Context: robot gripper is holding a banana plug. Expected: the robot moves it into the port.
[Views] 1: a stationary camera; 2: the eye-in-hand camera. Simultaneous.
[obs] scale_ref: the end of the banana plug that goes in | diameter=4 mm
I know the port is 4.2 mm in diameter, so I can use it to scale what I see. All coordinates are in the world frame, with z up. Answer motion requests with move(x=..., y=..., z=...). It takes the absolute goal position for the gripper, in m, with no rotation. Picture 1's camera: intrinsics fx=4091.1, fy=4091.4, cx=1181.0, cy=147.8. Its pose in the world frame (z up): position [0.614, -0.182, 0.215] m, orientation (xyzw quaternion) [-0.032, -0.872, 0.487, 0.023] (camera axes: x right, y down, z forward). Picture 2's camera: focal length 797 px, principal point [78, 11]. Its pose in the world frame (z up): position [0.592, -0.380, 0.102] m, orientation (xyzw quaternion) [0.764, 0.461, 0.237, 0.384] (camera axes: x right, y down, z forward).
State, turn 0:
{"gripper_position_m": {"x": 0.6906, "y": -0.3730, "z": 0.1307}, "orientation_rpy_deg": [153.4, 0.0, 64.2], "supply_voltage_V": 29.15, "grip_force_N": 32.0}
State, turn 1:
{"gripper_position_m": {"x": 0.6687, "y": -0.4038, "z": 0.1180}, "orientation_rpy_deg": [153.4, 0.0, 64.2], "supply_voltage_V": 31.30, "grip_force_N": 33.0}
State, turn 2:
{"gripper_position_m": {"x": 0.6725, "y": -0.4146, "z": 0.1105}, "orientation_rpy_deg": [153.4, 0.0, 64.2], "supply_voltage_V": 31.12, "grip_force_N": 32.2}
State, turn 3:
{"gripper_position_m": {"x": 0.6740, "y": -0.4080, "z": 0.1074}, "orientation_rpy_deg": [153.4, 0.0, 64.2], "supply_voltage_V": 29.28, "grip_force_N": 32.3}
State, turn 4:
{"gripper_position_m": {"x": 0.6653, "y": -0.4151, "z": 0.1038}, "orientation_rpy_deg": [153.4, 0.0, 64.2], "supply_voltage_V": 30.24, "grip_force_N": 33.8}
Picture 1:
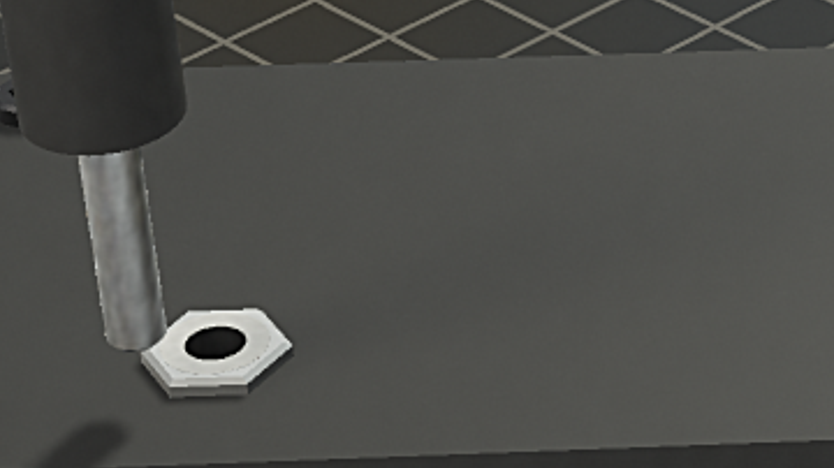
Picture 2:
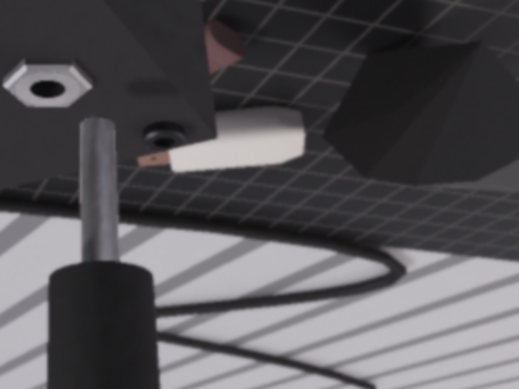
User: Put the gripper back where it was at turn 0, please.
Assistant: move(x=0.6906, y=-0.3730, z=0.1307)
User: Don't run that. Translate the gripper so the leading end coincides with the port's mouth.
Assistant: move(x=0.6610, y=-0.4192, z=0.1006)
